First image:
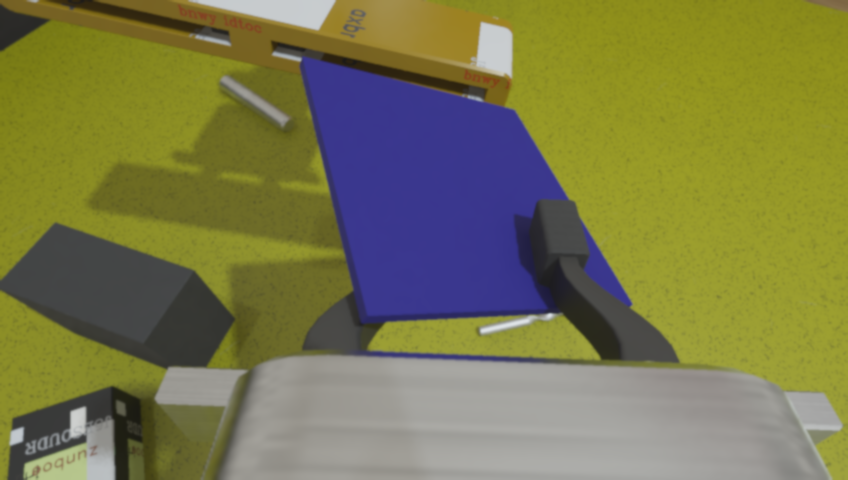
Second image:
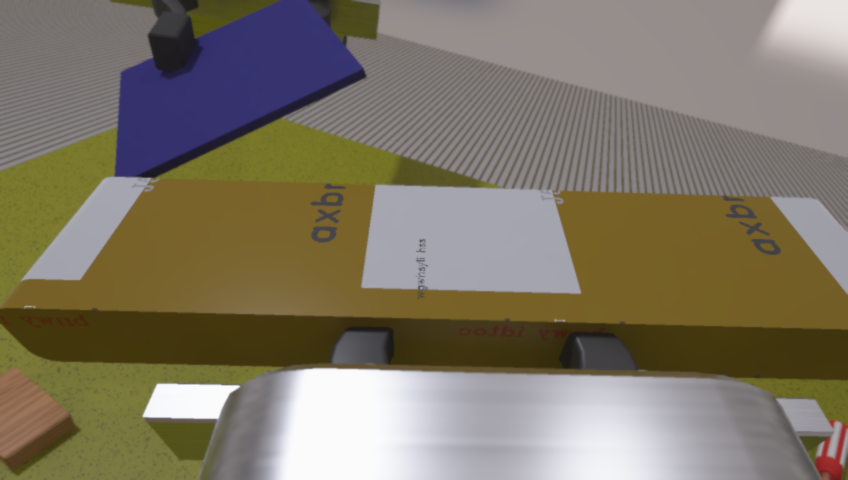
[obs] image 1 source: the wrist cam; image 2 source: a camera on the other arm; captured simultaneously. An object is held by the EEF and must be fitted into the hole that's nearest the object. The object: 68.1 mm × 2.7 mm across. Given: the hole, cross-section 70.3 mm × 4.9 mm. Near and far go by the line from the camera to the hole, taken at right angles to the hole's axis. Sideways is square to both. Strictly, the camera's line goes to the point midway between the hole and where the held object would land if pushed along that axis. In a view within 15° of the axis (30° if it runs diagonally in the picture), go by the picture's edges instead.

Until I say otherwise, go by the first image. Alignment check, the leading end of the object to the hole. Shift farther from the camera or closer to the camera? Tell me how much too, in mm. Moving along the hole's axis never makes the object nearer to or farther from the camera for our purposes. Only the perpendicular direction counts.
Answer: Farther, 11.3 mm
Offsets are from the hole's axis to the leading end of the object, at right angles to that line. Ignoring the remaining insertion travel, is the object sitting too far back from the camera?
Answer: No.
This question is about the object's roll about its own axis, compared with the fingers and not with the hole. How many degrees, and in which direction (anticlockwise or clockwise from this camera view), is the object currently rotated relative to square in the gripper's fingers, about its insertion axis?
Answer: 26°, clockwise
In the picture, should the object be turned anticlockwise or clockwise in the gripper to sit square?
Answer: anticlockwise
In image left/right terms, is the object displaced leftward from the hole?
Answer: No
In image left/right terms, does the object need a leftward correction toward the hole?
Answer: Yes
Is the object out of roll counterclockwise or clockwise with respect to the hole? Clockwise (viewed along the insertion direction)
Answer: Clockwise
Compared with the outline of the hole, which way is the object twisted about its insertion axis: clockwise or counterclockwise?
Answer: It's twisted clockwise.
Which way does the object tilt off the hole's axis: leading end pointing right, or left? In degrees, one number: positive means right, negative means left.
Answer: -25
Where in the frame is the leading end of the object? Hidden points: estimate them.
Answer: [420, 90]
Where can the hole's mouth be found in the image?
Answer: [379, 72]
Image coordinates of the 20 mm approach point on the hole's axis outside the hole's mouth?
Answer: [366, 107]
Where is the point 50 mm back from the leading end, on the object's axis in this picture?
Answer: [482, 227]
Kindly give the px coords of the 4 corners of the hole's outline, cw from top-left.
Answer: [270, 40], [487, 89], [483, 102], [271, 55]
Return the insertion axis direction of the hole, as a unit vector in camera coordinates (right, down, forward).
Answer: [0.12, -0.75, 0.65]
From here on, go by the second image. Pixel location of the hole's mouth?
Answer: [292, 209]
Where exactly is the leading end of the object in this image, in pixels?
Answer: [245, 129]
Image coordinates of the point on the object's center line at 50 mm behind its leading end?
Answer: [222, 57]
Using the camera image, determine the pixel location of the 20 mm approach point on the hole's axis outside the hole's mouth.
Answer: [308, 161]
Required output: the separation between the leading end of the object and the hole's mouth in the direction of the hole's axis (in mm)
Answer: 19.6 mm
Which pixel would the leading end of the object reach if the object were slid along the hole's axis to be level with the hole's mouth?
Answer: [220, 176]
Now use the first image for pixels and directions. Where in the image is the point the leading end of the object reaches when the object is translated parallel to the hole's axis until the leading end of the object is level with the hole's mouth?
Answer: [428, 55]
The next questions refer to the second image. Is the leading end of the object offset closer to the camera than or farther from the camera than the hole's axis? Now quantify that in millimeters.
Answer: Closer, 1.3 mm
